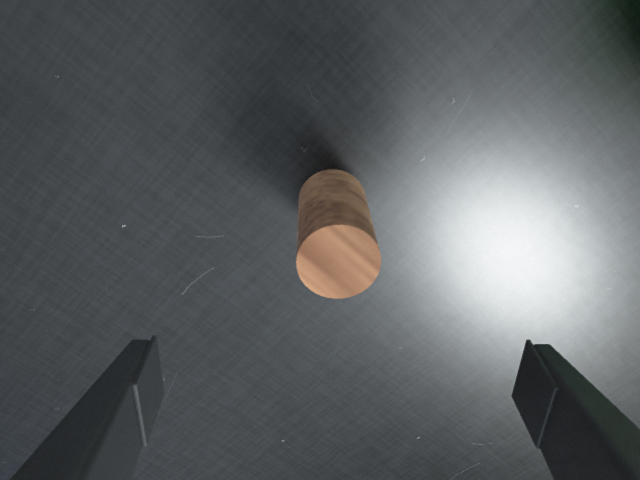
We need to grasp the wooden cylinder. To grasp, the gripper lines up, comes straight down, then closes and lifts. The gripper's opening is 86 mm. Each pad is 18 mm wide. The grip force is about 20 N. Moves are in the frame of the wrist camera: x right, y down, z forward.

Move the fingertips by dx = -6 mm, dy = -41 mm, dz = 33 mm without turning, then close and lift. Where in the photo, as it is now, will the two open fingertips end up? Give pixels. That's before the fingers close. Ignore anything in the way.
[174, 203] and [457, 209]

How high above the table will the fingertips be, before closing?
18 mm

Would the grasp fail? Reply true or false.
false
